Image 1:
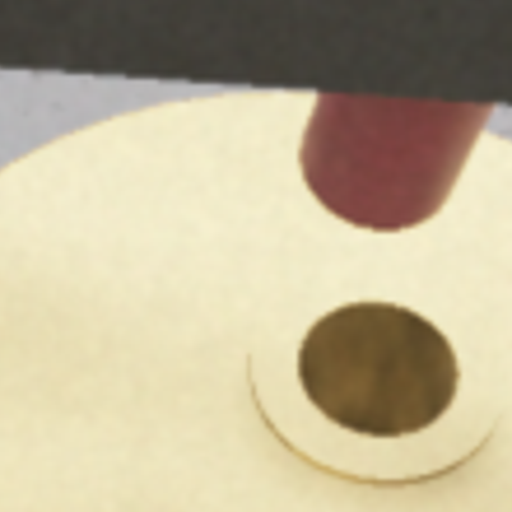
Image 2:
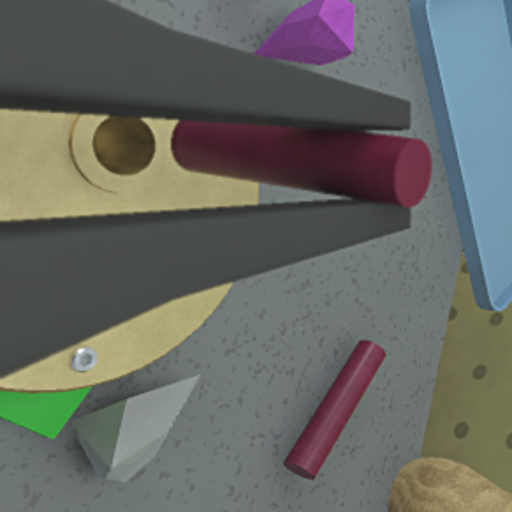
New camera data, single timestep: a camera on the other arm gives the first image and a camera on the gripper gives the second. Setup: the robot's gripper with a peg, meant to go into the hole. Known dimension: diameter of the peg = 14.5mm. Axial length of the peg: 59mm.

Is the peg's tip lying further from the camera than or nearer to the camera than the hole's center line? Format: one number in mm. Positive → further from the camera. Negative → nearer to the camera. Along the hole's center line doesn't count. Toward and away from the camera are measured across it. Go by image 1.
0.0
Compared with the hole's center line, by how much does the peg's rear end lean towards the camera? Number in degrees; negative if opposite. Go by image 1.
7
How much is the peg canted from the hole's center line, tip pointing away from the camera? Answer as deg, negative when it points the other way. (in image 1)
7
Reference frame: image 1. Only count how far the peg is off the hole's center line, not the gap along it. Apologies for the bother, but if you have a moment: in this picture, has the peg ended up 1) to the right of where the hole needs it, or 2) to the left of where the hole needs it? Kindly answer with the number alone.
2
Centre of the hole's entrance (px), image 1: [378, 367]
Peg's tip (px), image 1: [377, 161]
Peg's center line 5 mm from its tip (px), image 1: [389, 134]
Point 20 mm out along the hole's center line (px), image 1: [402, 253]
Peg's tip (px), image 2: [197, 141]
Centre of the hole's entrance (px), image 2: [125, 144]
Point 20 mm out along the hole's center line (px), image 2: [176, 143]
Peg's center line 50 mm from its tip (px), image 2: [378, 167]
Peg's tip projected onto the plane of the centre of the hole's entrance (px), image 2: [110, 143]
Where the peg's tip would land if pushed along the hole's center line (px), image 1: [339, 359]
